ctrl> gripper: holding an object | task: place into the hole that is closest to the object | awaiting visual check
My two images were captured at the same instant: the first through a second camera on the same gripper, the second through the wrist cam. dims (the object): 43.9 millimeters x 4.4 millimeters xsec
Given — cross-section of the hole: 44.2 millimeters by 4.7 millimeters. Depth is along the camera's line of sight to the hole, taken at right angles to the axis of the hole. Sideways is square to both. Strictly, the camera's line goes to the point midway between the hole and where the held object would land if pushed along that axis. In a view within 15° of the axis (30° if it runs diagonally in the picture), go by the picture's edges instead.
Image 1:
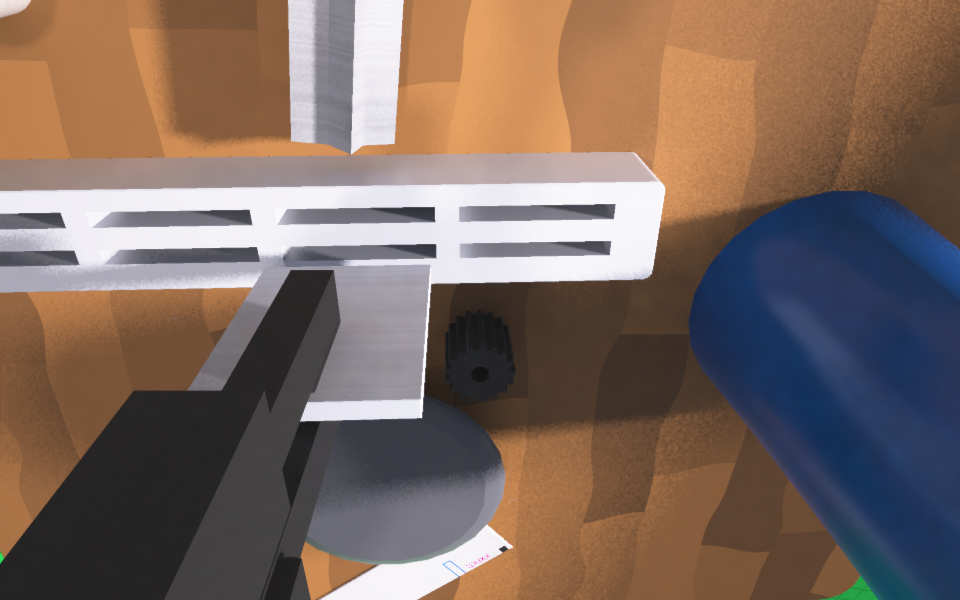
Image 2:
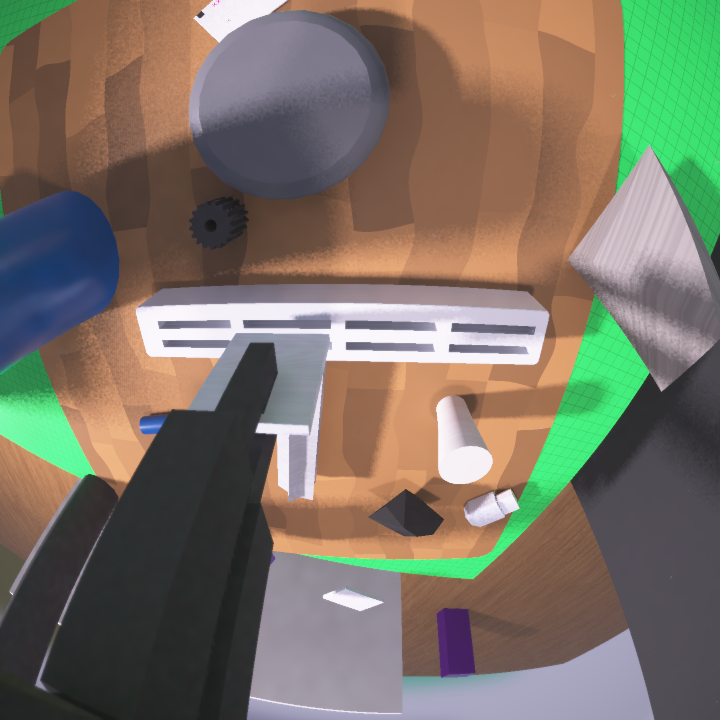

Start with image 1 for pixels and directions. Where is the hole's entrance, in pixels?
(359, 252)
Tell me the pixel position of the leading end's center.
(349, 272)
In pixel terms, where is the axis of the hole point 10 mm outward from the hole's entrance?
(355, 268)
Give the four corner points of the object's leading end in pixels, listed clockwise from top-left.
(265, 267), (430, 264), (431, 278), (268, 281)
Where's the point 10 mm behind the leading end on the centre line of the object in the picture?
(343, 289)
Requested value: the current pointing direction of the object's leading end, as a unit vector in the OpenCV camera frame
[-0.04, -0.47, 0.88]
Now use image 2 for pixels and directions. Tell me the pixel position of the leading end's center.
(281, 337)
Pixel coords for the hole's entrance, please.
(285, 324)
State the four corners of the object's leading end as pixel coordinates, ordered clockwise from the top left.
(236, 332), (329, 333), (330, 342), (237, 341)
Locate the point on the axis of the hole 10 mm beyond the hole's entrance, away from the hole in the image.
(281, 333)
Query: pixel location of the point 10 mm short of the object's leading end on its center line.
(276, 348)
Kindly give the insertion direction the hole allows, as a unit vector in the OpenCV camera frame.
[0.04, -0.50, 0.86]
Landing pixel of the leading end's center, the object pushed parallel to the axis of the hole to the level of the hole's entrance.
(288, 325)
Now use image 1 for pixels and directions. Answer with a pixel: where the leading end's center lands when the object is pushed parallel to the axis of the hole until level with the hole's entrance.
(355, 251)
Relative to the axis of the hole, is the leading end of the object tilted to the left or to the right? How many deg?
right, 1°
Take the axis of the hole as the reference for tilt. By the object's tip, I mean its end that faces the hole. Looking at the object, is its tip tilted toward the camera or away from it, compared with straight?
away
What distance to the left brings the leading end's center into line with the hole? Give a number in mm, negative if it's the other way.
-1.2
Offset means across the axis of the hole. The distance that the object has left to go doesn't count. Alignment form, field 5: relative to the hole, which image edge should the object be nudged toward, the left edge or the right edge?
Right edge
